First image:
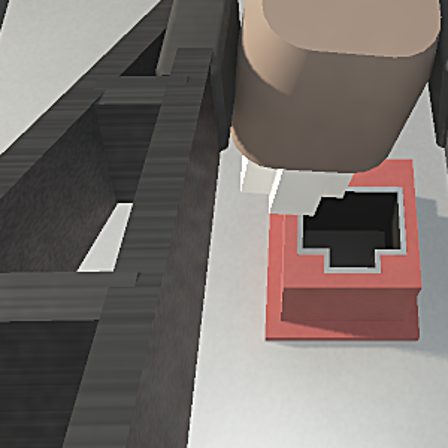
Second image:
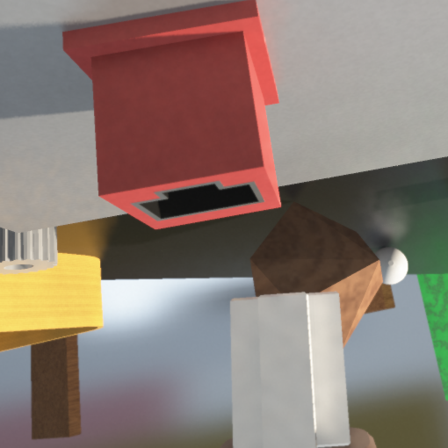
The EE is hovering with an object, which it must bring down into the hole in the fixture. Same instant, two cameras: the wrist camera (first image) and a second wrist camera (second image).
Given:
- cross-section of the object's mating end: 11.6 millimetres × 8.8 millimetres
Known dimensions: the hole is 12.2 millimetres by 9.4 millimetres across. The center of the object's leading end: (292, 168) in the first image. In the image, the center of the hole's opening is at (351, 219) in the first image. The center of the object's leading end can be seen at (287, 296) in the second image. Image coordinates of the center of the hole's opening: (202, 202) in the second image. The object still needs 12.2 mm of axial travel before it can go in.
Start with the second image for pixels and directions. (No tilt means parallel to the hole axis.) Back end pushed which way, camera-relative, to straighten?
Toward the camera.
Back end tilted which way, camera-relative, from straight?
Away from the camera.
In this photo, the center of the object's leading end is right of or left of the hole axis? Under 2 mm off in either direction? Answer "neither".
Right
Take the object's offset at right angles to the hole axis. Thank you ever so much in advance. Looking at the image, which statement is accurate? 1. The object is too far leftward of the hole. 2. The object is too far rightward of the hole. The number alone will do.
2
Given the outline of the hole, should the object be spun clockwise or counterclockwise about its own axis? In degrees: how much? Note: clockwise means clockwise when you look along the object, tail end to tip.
0.0°
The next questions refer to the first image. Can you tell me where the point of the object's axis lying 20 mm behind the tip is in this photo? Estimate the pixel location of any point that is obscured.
(320, 83)
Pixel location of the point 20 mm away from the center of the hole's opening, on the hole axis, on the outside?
(367, 155)
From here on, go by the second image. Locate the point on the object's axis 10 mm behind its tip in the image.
(291, 391)
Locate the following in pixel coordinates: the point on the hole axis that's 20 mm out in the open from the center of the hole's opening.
(223, 383)
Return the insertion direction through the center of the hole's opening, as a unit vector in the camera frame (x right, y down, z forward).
[-0.17, -0.95, 0.28]
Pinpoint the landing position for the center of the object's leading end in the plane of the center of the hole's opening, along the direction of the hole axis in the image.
(271, 194)
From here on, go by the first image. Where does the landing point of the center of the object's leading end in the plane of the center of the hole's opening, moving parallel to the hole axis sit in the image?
(289, 206)
